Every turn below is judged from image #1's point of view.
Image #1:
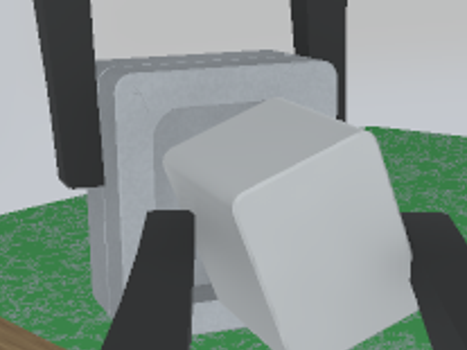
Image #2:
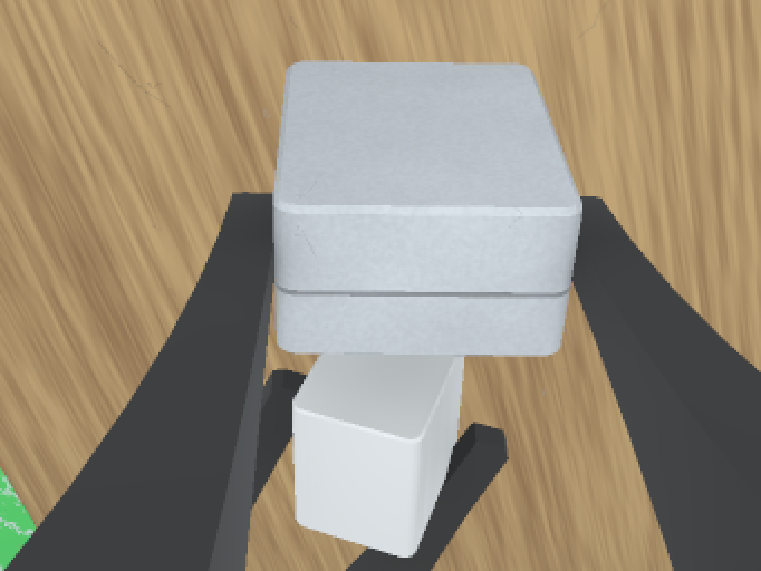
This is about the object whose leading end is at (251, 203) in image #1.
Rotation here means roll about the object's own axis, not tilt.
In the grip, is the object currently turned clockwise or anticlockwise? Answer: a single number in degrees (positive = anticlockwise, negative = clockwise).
22
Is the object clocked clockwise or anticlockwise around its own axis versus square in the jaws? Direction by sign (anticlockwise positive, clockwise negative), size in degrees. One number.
22
